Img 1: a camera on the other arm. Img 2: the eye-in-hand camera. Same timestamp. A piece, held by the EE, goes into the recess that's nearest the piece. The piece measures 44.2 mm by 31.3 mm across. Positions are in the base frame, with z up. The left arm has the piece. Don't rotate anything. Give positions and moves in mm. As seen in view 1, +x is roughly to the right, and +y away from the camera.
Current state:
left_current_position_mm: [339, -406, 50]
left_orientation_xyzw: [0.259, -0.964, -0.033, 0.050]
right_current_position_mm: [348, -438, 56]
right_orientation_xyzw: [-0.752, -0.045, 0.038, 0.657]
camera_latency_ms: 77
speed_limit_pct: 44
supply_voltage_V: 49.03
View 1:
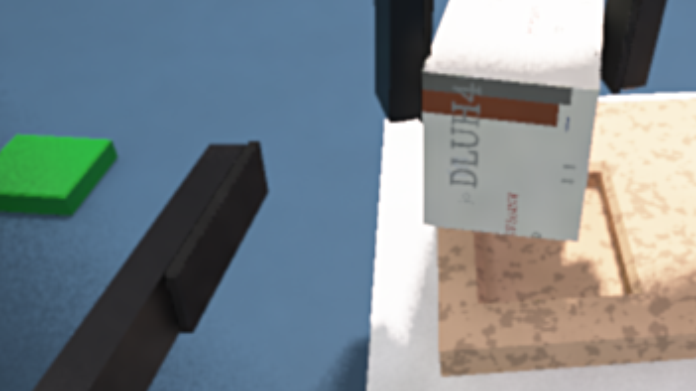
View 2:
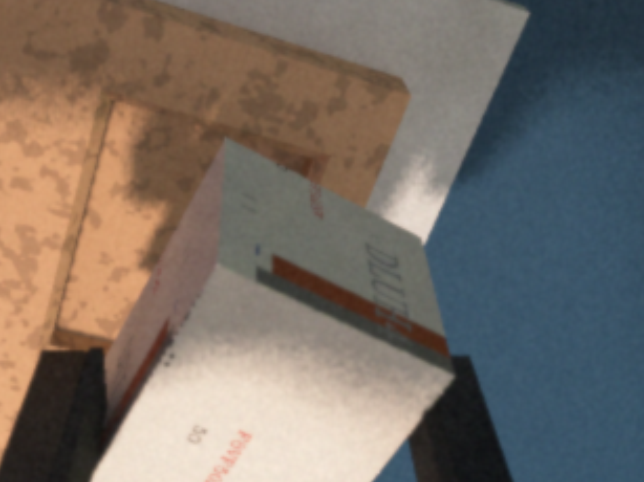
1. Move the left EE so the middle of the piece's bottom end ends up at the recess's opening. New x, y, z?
[347, -397, 28]
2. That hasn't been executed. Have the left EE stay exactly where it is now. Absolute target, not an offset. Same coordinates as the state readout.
[339, -406, 50]
